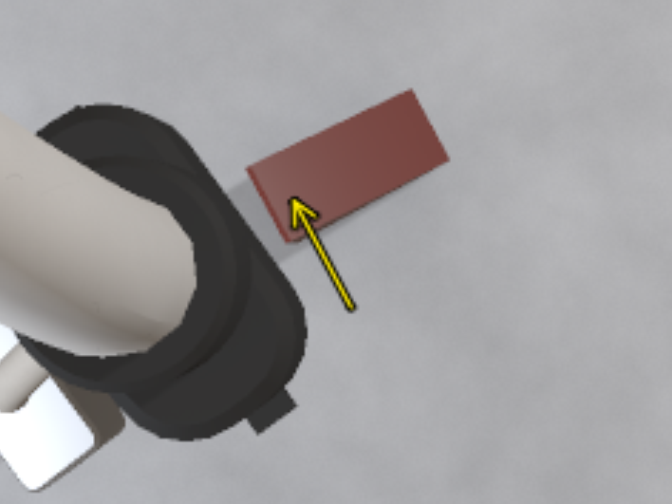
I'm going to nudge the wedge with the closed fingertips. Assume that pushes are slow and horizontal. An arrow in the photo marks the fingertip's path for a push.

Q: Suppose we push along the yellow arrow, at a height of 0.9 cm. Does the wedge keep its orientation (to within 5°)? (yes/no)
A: no
